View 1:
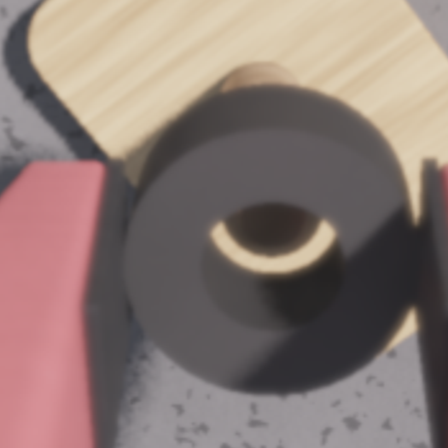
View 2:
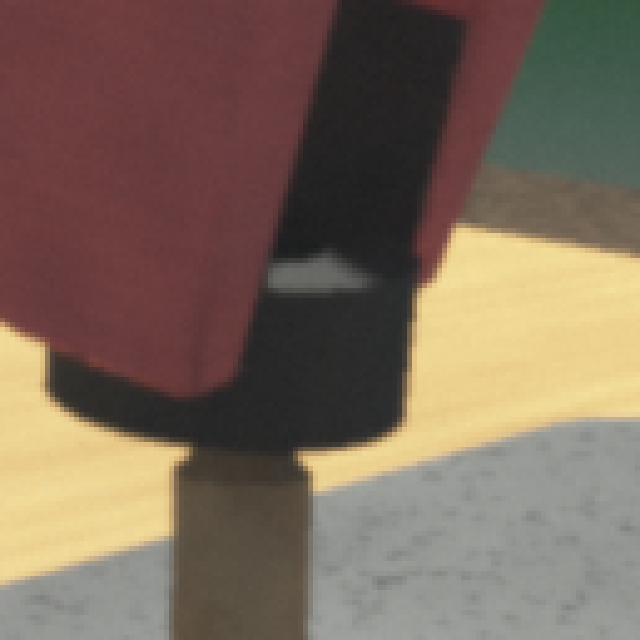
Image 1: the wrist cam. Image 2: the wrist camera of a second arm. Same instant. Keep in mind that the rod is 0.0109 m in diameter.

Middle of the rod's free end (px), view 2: (243, 445)
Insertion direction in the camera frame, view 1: [-0.08, -0.33, 0.94]
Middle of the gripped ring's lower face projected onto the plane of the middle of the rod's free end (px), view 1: (272, 202)
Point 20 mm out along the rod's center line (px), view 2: (248, 185)
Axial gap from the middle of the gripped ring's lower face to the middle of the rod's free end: 3.2 mm
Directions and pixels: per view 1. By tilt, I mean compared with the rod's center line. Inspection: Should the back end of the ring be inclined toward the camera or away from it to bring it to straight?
The back end should be inclined 4.3° toward the camera.
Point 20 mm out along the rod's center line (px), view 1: (279, 291)
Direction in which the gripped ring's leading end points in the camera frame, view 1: [-0.05, -0.40, 0.91]
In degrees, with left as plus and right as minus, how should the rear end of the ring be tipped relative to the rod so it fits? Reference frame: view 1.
-2.3°
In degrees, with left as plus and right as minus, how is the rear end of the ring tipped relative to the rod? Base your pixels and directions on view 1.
+2.3°
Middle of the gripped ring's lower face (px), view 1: (273, 212)
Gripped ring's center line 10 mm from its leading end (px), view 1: (273, 255)
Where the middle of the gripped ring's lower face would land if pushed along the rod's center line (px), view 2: (224, 443)
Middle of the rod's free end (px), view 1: (272, 216)
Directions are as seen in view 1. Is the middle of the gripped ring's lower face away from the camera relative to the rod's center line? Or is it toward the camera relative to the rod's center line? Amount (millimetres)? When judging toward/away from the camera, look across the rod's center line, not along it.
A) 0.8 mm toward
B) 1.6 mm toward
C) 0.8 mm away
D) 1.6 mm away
B
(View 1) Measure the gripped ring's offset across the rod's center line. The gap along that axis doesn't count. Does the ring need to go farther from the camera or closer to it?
Farther from the camera, by 1.6 mm.
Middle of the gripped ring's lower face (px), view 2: (225, 403)
